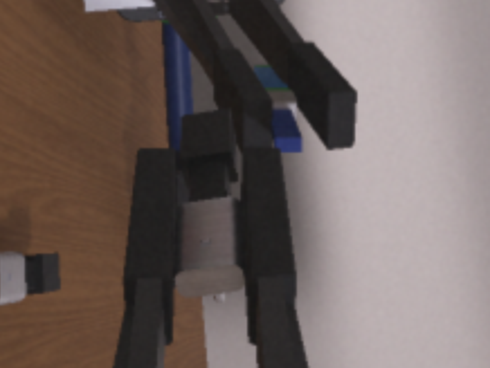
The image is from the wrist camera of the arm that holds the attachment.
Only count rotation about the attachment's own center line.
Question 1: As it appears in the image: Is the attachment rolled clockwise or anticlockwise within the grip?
Anticlockwise
